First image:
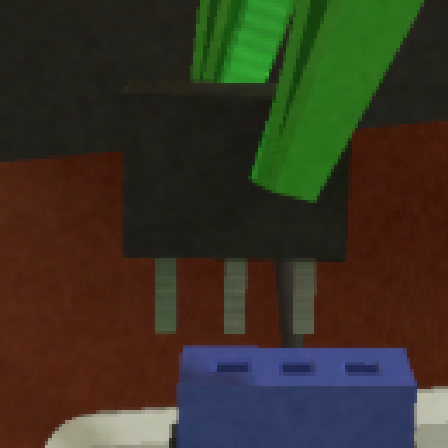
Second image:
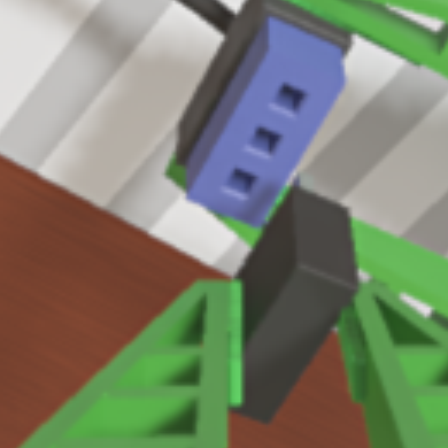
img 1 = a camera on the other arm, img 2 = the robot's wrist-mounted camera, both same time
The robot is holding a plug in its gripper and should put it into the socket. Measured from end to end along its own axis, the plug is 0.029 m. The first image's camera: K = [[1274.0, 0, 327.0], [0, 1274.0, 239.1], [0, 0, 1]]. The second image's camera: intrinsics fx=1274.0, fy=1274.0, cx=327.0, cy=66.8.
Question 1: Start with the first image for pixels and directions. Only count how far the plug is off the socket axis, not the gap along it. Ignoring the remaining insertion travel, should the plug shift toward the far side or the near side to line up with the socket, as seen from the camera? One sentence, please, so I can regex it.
It should shift toward the far side.
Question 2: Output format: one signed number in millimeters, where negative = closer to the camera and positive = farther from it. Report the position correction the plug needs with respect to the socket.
5.9
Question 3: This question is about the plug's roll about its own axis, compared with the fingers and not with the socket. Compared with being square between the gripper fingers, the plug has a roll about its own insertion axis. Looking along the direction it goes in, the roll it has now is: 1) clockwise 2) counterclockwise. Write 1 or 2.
1
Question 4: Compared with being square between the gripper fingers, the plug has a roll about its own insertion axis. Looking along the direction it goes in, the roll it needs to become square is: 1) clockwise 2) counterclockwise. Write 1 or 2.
2
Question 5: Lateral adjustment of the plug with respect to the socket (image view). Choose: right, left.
Right
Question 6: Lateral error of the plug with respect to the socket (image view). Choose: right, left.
Left
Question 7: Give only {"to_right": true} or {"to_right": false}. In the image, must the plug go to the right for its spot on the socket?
{"to_right": true}
